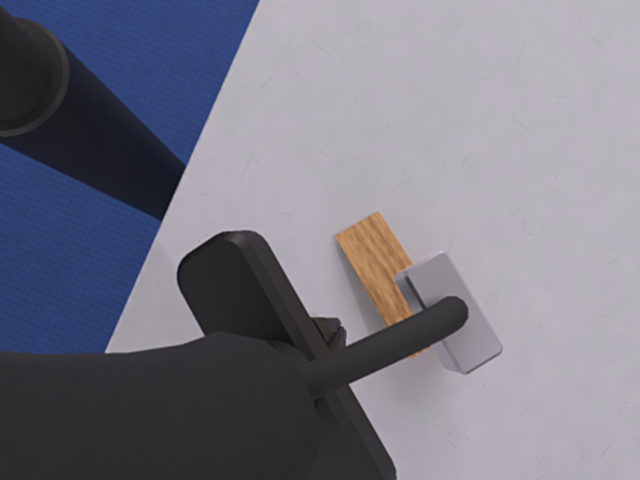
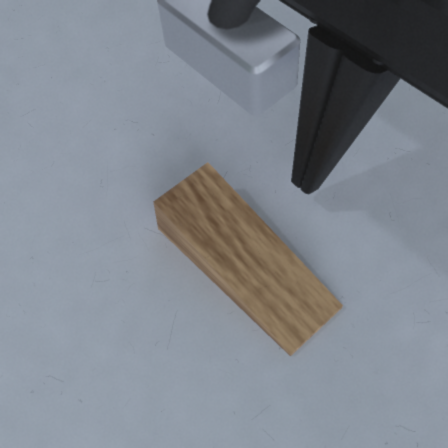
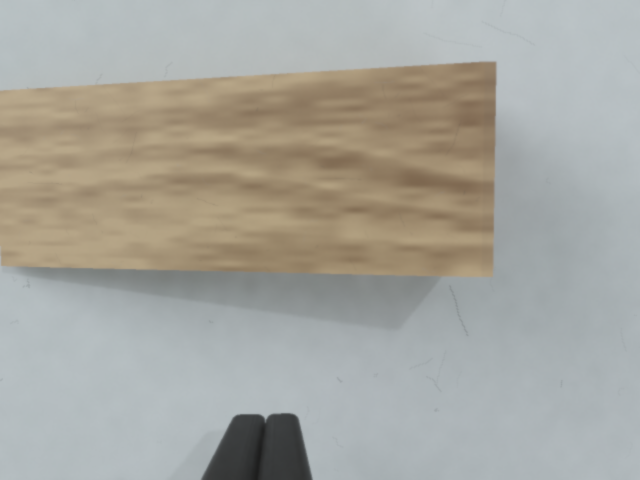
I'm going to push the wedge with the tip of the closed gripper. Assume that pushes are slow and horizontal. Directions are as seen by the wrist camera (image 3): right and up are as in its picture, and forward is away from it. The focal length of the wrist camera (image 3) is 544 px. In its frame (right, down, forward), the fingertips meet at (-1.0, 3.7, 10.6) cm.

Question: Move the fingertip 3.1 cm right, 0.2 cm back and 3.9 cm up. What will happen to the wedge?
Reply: It slides, and turns counterclockwise by about 15° (seen from above).
